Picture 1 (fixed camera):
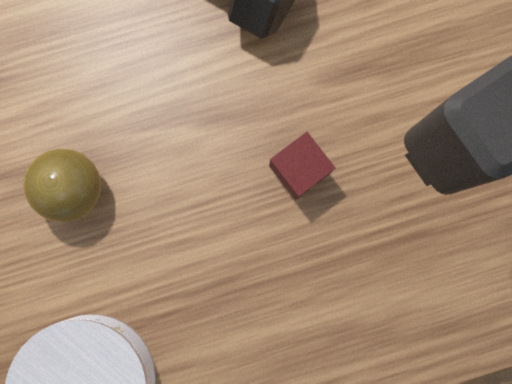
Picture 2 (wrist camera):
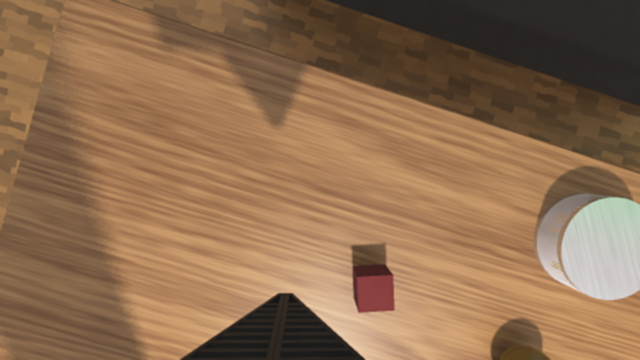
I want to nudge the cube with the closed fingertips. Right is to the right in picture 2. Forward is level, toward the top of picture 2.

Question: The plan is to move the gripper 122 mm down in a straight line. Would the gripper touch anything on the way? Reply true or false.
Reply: false
